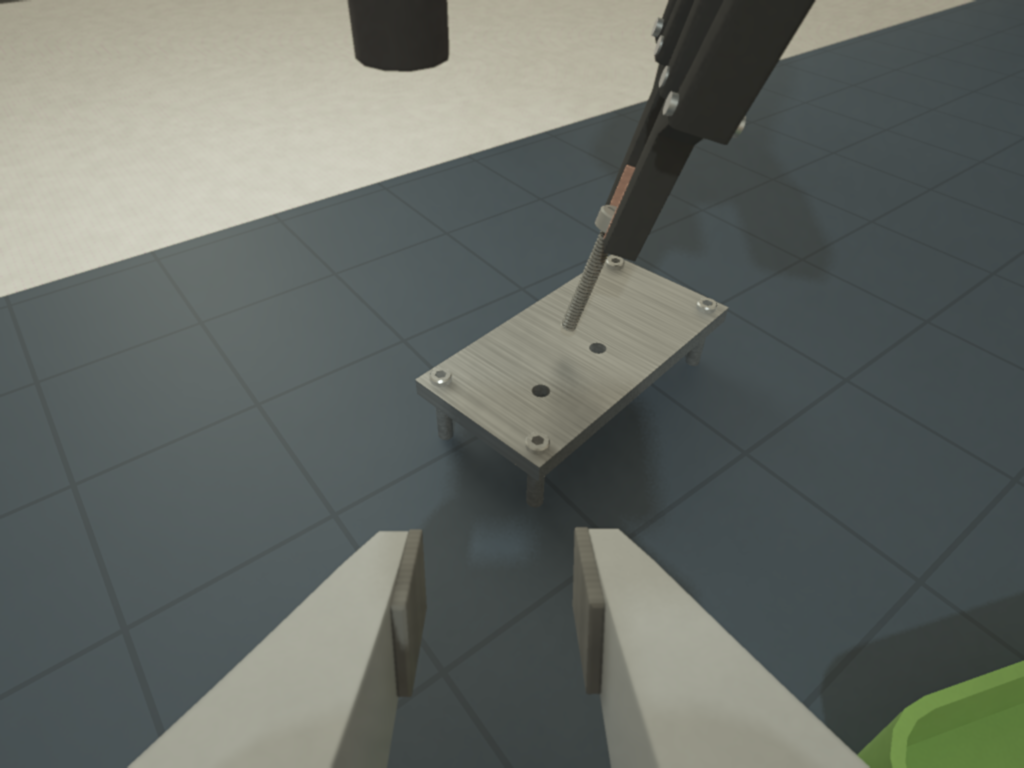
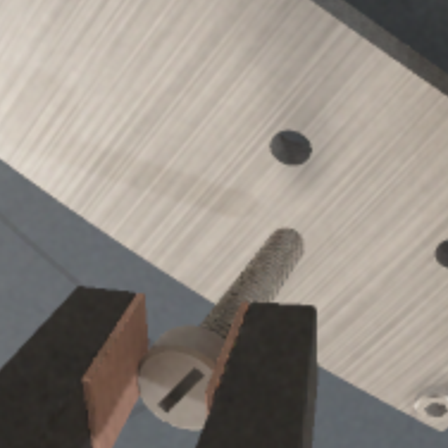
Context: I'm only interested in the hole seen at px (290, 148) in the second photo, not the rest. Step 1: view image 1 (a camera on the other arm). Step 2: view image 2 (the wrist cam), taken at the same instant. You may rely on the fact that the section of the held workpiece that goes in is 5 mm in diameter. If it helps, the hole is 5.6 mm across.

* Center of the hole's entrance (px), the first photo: (597, 348)
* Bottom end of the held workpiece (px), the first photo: (567, 327)
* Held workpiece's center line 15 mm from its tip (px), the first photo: (585, 287)
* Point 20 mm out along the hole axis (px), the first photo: (604, 296)
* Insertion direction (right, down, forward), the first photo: [-0.01, 0.74, 0.68]
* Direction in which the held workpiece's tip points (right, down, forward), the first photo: [-0.30, 0.74, 0.60]
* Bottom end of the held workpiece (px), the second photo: (287, 244)
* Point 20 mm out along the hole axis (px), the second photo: (263, 240)
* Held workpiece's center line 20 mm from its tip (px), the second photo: (242, 307)
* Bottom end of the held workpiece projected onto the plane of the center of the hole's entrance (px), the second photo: (296, 209)
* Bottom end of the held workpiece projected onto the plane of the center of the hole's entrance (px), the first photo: (566, 346)

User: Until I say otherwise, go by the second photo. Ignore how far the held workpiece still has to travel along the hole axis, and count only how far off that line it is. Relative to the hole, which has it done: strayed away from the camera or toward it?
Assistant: away

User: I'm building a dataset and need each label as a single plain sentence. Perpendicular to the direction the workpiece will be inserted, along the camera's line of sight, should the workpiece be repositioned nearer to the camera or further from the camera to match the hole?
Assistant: It should be repositioned nearer to the camera.

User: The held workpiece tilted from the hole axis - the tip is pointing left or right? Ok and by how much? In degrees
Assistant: 9 degrees right

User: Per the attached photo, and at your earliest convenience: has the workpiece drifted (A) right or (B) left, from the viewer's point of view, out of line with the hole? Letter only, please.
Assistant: A

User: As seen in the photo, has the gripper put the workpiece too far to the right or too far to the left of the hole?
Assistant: It has put it too far to the right.

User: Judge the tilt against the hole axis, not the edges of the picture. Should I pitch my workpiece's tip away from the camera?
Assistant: No.

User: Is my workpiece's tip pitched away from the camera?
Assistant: Yes.
